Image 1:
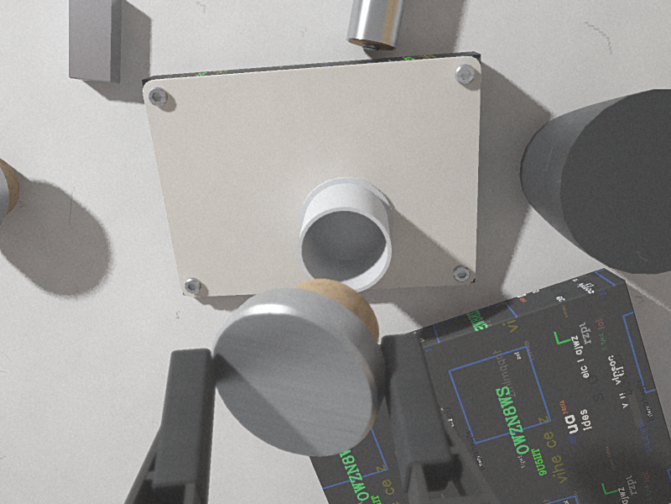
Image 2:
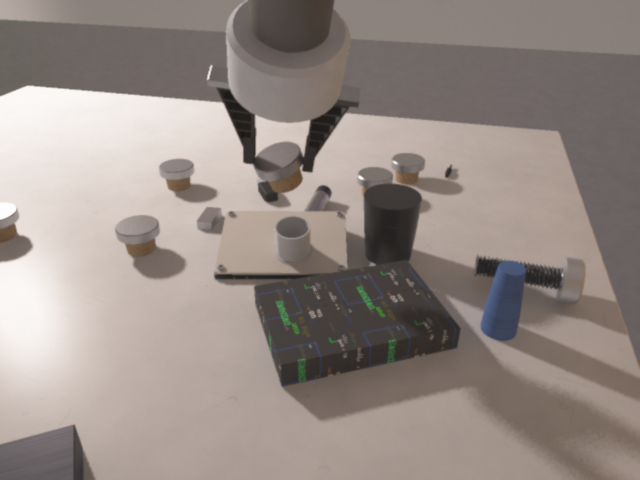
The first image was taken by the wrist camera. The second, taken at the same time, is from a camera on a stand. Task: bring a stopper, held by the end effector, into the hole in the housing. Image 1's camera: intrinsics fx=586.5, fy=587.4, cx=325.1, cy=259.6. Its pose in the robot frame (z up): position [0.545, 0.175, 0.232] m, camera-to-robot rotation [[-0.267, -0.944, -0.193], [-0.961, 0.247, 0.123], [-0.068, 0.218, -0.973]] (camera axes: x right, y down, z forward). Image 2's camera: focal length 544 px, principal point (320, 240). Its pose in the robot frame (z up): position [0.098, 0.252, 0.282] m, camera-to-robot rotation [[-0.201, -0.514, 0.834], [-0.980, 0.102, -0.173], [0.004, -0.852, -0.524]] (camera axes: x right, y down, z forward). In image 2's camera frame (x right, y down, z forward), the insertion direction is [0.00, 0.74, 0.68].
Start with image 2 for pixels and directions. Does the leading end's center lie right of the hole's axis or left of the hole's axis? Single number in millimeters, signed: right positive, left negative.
-2.7

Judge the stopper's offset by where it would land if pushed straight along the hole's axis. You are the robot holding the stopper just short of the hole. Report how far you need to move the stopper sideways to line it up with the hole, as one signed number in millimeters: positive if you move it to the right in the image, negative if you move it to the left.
+2.7 mm

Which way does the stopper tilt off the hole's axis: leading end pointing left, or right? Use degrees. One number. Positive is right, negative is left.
17

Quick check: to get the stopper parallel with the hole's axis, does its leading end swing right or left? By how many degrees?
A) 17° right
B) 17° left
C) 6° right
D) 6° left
B

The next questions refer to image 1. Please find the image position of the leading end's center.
(329, 325)

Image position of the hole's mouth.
(344, 251)

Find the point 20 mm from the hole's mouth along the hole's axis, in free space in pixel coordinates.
(342, 277)

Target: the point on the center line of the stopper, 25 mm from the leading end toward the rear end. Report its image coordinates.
(292, 382)

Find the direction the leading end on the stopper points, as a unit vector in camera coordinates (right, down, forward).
[0.34, -0.41, 0.85]

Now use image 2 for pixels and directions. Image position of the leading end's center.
(287, 182)

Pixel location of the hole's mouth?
(292, 227)

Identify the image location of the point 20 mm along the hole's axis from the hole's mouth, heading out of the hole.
(291, 209)

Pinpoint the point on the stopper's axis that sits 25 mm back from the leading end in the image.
(277, 158)

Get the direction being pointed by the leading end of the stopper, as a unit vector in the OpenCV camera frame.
[0.28, 0.70, 0.66]

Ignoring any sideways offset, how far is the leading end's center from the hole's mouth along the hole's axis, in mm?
48.7 mm

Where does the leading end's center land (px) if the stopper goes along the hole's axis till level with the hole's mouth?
(289, 227)

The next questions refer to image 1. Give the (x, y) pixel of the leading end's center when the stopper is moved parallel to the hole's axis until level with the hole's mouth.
(336, 252)
